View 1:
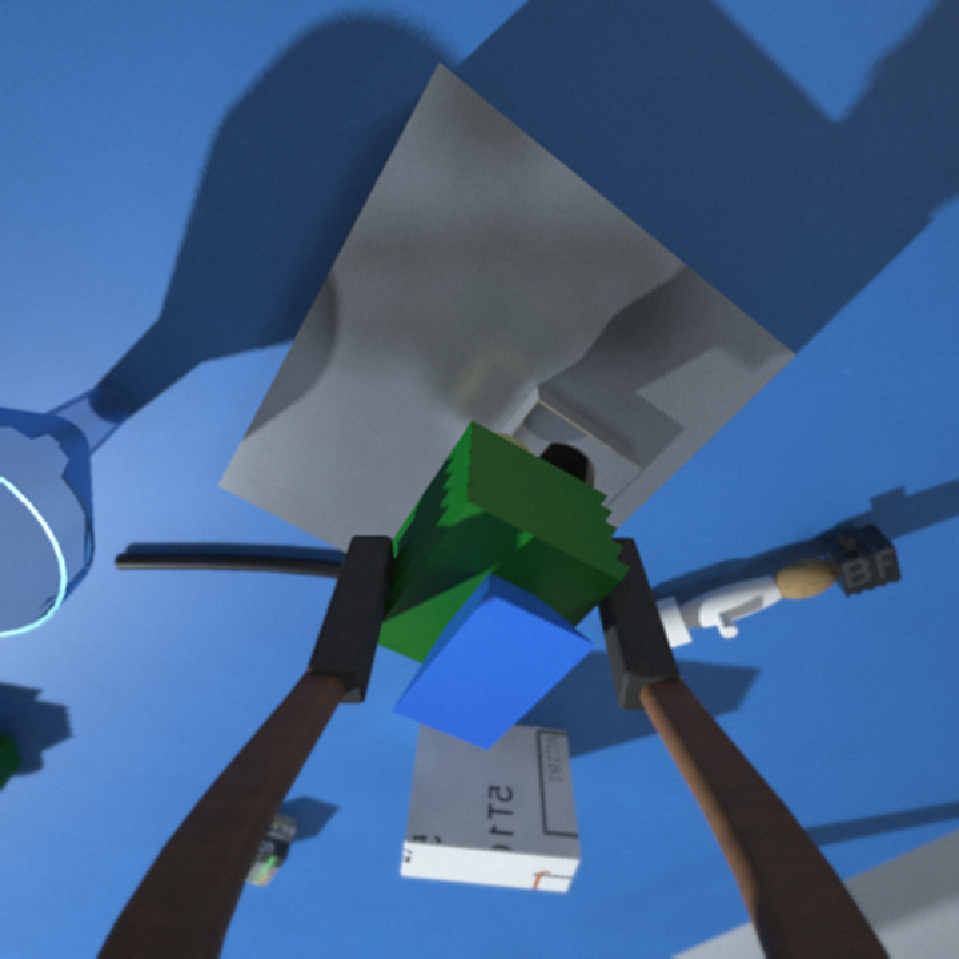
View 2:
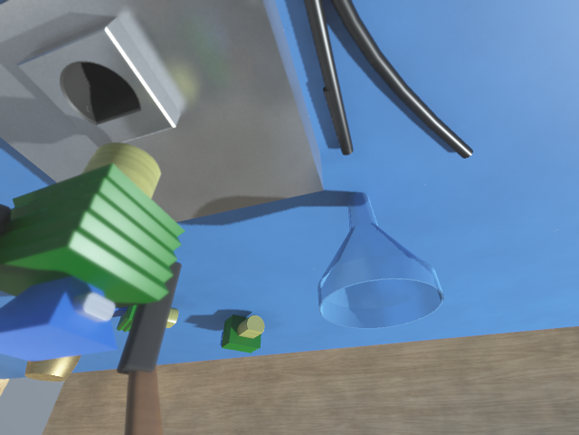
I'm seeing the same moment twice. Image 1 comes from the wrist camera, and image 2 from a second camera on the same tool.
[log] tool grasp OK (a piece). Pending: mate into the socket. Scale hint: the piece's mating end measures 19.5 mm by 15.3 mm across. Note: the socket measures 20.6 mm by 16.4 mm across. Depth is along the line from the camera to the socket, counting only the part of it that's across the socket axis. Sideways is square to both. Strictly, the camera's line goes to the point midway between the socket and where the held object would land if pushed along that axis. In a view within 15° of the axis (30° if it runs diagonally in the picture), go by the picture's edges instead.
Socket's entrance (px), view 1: [550, 483]
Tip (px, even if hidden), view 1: [490, 470]
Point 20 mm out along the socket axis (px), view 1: [558, 534]
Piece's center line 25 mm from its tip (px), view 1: [489, 543]
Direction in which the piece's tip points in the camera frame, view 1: [0.04, -0.53, 0.85]
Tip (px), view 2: [129, 166]
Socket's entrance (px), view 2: [102, 98]
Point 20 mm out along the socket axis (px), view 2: [71, 139]
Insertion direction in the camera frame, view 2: [0.00, -0.77, 0.64]
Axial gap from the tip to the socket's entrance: 11 mm
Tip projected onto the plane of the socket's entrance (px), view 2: [140, 144]
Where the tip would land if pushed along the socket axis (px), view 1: [490, 445]
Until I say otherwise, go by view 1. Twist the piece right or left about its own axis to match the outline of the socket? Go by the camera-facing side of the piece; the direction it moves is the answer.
Right
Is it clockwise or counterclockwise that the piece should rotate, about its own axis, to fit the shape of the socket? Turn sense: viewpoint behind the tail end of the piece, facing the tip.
Clockwise
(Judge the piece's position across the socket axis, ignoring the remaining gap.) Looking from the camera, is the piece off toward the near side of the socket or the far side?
Near side
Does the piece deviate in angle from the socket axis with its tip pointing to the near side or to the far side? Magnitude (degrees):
0°
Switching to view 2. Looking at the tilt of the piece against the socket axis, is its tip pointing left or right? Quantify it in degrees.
0°
